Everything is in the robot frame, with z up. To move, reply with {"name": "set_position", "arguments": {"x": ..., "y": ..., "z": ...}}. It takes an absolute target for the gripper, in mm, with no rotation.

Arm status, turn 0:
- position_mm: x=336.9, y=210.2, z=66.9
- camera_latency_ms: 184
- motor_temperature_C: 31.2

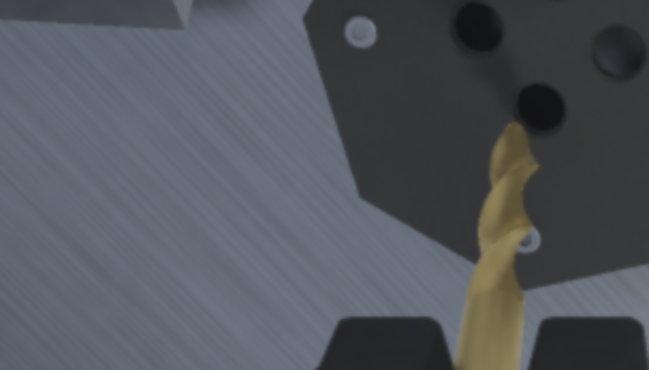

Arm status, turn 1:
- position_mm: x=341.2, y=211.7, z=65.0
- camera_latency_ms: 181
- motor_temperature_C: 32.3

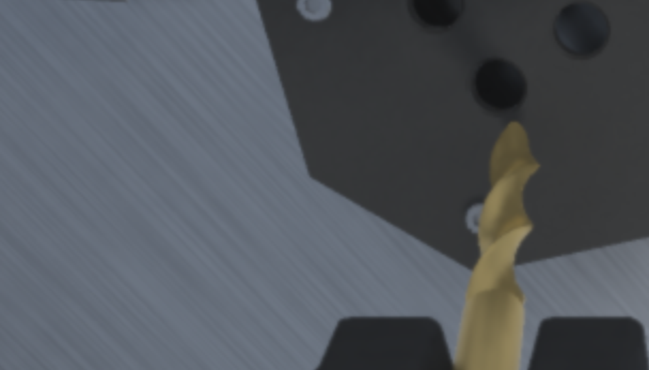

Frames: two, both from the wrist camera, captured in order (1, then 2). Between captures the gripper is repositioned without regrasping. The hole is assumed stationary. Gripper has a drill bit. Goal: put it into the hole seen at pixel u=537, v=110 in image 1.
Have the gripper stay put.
{"name": "set_position", "arguments": {"x": 341.2, "y": 211.7, "z": 65.0}}
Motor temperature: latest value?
32.3 C
